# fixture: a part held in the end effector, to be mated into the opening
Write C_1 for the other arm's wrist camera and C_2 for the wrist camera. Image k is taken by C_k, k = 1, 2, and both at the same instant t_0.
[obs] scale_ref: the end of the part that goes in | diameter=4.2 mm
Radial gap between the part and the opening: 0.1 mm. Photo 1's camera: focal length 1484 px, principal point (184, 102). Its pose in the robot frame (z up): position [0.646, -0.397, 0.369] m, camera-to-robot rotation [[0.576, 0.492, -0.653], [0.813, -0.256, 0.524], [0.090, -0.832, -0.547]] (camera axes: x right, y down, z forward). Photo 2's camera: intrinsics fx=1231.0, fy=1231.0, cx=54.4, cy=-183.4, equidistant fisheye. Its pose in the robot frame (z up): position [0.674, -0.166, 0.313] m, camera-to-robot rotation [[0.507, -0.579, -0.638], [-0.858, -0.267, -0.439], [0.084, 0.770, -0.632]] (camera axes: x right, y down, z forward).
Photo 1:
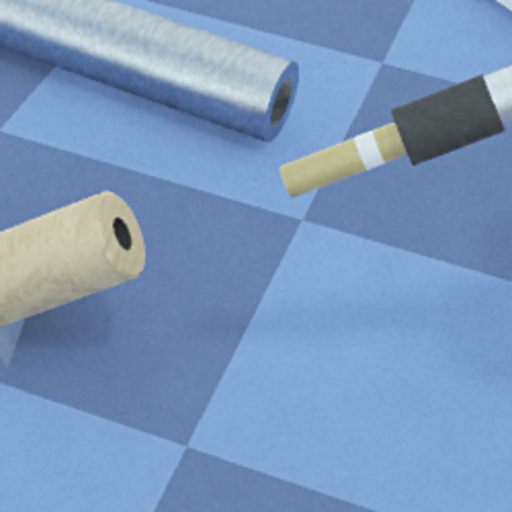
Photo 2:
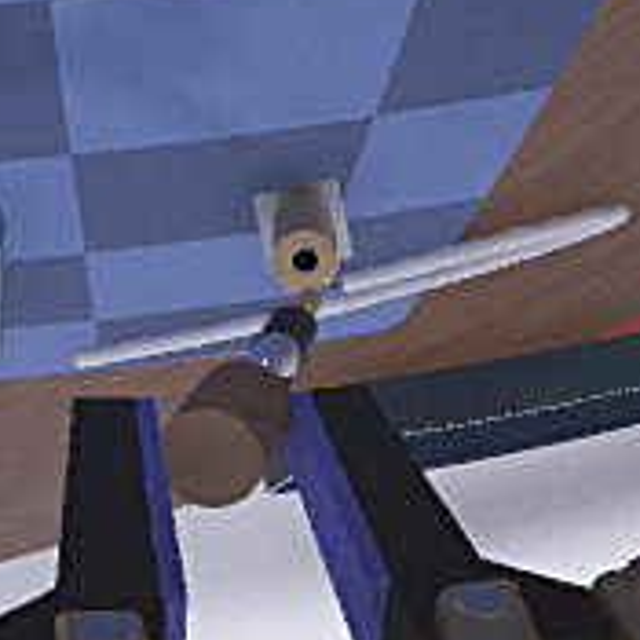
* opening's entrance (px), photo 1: (122, 233)
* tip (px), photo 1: (286, 182)
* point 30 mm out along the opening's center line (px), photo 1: (333, 154)
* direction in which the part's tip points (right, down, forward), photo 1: [-0.91, 0.37, 0.18]
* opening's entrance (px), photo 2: (305, 260)
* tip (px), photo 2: (310, 299)
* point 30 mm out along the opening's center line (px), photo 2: (308, 322)
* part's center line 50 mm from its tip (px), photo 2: (235, 418)
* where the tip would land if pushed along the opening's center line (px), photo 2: (307, 254)
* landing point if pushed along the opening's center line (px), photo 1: (125, 242)
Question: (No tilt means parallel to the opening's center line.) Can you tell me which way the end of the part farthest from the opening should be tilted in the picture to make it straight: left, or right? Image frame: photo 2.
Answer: Right
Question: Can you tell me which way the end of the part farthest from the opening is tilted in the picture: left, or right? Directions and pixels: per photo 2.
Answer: Left
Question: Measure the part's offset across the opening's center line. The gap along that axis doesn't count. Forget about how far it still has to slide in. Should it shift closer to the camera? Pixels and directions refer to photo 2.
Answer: No
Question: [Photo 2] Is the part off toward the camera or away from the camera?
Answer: toward the camera
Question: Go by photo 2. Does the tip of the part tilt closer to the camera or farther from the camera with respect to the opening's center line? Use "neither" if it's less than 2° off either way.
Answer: farther
